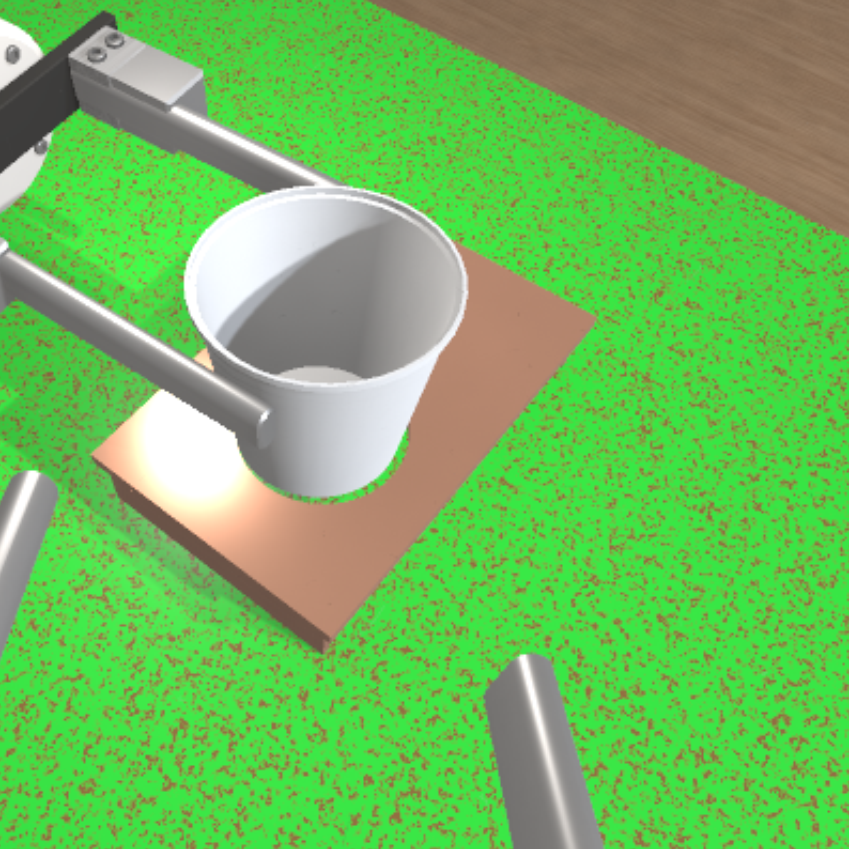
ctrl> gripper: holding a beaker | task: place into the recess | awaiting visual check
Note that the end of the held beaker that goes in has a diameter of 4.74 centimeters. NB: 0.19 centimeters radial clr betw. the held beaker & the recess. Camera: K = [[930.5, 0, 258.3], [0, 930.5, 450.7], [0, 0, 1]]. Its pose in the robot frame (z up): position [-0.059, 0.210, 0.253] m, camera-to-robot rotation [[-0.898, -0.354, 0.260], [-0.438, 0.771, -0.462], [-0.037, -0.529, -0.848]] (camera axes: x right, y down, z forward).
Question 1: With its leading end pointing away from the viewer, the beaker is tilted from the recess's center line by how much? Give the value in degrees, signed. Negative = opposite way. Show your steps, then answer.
If it were straight, the beaker would be seen about 33° from end-on
It's seen about 37° from end-on
Its rear end leans 37 - 33 = 4° away from the viewer, so its leading end points toward the viewer
Answer: -4
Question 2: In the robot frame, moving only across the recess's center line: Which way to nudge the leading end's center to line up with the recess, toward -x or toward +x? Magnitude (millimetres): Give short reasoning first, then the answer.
Move to the right ≈ 1.4 mm, along [-0.92, -0.38, 0.00]
Move away from the viewer ≈ 2.2 mm, along [0.38, -0.92, 0.00]
x: 1.4 × -0.92 + 2.2 × 0.38 = -0.5 mm
Answer: 0.5 mm -x
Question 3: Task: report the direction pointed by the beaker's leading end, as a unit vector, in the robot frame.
[-0.01, 0.06, -1.00]
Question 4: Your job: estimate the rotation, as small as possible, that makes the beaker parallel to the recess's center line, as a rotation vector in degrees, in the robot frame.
[-3, -1, 0]
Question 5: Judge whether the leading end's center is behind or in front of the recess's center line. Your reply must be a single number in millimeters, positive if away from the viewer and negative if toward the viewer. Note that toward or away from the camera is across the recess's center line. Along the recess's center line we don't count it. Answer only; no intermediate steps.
-2.2
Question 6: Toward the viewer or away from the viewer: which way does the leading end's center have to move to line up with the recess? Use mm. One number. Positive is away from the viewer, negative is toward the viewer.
2.2
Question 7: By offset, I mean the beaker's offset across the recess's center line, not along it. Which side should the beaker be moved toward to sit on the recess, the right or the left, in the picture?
right
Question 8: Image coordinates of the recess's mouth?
(322, 427)
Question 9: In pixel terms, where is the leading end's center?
(317, 428)
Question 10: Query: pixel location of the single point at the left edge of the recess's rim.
(235, 424)
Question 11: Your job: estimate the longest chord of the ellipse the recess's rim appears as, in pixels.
174
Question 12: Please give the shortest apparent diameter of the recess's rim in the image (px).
145
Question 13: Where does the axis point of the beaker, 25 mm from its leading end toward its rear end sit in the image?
(320, 372)
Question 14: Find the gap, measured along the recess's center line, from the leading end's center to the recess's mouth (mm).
2.8
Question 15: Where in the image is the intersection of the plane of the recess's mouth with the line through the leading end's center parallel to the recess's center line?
(317, 433)
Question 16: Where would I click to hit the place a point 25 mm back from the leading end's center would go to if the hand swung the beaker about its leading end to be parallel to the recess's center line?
(318, 377)
